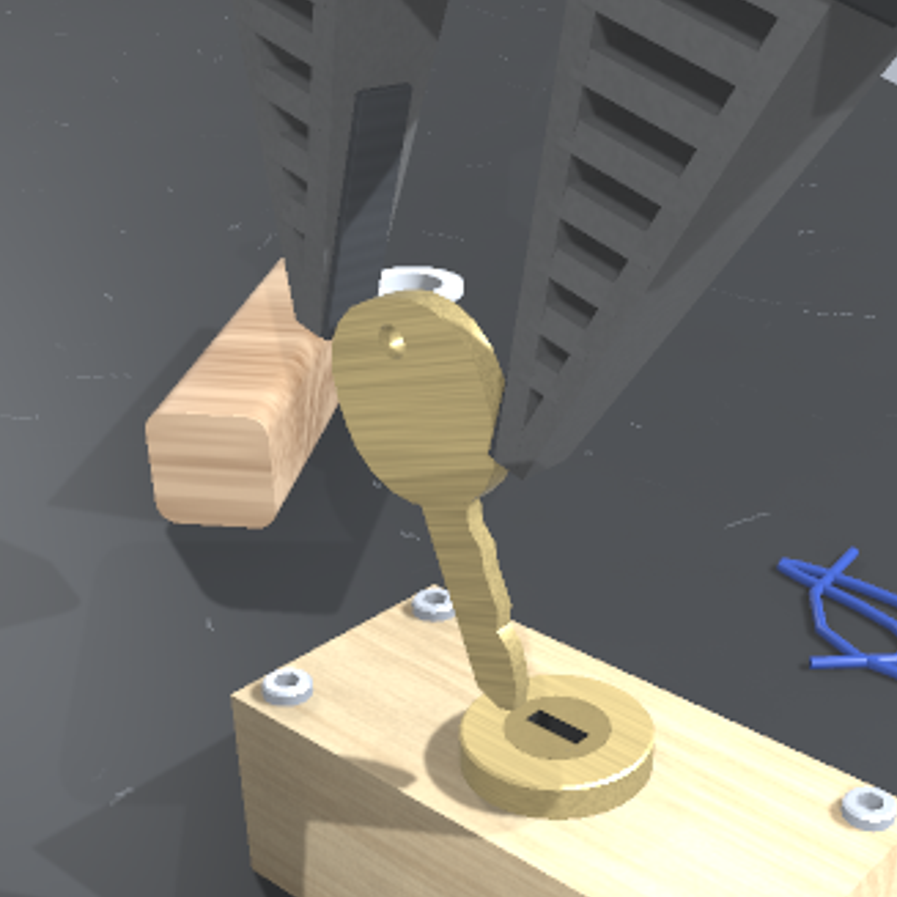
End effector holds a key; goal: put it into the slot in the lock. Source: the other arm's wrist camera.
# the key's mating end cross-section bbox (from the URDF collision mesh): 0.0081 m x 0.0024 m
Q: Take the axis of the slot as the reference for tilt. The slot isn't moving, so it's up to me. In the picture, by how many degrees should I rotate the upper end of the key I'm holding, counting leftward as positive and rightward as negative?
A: -16°

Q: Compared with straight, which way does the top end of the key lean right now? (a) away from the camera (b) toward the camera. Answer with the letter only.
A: a

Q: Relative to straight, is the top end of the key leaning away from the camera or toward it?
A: It leans 11 degrees away from the camera.

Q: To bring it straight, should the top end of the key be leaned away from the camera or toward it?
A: Lean it 11 degrees toward the camera.

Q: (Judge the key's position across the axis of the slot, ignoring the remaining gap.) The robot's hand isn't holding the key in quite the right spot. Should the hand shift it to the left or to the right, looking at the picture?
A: It should shift it to the right.

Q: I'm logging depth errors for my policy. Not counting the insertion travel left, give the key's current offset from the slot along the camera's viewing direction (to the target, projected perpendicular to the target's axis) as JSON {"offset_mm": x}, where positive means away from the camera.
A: {"offset_mm": -7}

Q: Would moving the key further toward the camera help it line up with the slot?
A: No
